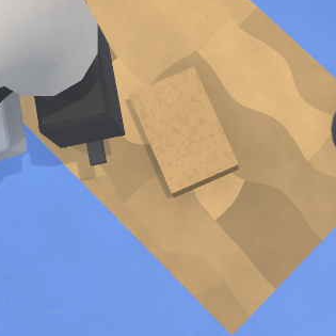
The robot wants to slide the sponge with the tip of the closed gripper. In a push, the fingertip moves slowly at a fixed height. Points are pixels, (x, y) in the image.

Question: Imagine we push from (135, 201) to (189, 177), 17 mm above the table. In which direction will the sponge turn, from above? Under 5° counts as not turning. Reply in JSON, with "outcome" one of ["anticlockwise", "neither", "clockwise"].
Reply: {"outcome": "anticlockwise"}
